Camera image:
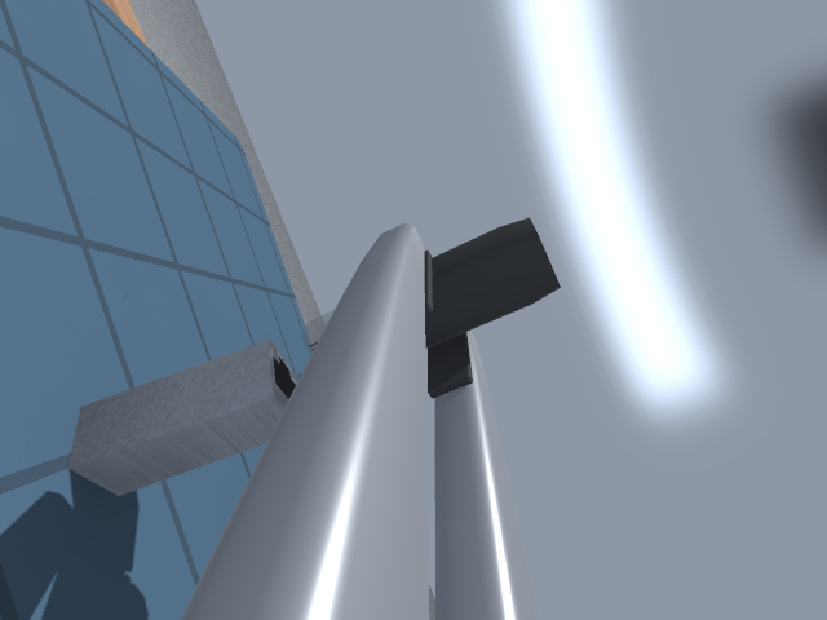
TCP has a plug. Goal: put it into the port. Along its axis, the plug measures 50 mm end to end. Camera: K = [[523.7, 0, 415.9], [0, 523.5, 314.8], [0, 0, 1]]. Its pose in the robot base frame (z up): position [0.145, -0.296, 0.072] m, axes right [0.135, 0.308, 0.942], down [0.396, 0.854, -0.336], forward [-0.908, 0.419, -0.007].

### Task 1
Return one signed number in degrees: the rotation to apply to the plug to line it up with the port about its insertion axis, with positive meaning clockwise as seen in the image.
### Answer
-21.6

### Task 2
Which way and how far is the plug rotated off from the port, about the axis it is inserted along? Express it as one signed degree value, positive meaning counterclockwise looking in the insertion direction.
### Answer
-21.6°

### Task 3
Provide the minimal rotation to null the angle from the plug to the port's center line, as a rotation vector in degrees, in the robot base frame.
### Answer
[-9, -11, 0]

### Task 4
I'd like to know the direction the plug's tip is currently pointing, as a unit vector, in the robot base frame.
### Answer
[-0.18, 0.16, -0.97]

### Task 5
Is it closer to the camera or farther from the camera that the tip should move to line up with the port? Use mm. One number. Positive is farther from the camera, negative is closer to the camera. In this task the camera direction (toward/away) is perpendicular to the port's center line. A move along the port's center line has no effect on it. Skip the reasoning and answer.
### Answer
-1.2

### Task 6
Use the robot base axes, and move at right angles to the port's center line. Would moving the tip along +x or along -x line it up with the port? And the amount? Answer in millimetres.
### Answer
2.9 mm +x

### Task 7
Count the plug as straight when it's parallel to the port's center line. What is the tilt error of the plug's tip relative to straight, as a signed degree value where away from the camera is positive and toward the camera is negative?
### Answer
+13.6°

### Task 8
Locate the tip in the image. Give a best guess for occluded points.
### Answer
x=319, y=351

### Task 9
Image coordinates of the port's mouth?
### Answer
x=286, y=385

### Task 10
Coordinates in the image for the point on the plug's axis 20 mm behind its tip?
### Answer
x=403, y=314

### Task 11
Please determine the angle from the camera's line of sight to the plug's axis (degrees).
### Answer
64.9

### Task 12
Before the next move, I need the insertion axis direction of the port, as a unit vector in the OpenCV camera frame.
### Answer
[-0.94, 0.34, 0.01]

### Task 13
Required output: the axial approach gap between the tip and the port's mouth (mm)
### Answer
8.4

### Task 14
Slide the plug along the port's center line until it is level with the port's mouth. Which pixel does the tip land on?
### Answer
x=281, y=364

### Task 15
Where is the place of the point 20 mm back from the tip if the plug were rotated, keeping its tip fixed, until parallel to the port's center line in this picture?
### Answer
x=409, y=319

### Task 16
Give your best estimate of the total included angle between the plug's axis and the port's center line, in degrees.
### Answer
14.1
